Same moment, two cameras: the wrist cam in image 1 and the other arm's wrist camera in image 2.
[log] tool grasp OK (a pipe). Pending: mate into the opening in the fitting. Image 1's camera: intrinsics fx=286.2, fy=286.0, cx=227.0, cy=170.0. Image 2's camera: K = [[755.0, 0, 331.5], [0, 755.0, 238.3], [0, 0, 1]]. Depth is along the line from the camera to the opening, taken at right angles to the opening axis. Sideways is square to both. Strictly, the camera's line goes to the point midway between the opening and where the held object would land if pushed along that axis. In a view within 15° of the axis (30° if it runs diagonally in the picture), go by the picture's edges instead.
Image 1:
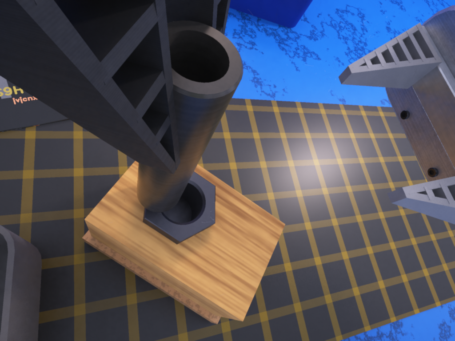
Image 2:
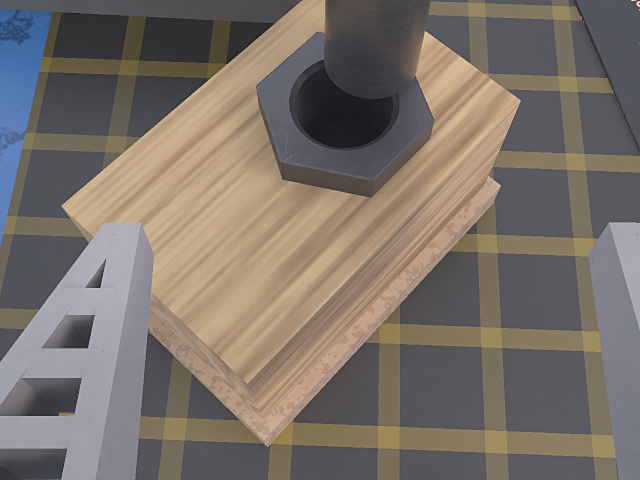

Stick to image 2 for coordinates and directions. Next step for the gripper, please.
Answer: Swing the pipe's rear end 2.3° toward the viewer, pivoting on its tip. Shift the pipe 5.5 mm to the left and 11.7 mm toward the viewer. Then guide it straight in.
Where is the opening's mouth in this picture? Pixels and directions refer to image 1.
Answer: (182, 200)
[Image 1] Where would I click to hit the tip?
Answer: (159, 191)
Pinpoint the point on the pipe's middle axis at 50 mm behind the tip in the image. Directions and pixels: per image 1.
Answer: (171, 148)
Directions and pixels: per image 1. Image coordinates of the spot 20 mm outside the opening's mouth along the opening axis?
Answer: (191, 188)
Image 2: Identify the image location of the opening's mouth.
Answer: (344, 102)
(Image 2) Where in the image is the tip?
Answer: (371, 59)
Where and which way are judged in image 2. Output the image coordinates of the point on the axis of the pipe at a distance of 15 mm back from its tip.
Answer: (375, 16)
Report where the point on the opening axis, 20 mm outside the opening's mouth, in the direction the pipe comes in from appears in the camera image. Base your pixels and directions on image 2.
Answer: (346, 48)
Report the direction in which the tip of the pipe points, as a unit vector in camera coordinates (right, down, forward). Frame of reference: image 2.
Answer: [-0.02, 0.42, 0.91]
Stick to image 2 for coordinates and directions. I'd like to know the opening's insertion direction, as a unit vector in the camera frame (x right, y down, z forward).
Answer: [-0.01, 0.38, 0.92]
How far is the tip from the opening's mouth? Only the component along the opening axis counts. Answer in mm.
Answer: 0.6 mm
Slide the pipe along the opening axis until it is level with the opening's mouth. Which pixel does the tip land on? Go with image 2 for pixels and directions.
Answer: (370, 61)
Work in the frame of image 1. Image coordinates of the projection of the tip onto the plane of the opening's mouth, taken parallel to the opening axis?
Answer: (159, 191)
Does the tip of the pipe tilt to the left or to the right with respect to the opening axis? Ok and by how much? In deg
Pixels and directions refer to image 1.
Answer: right, 2.3°
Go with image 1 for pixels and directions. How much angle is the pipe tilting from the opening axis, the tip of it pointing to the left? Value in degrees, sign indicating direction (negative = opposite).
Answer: -2.3
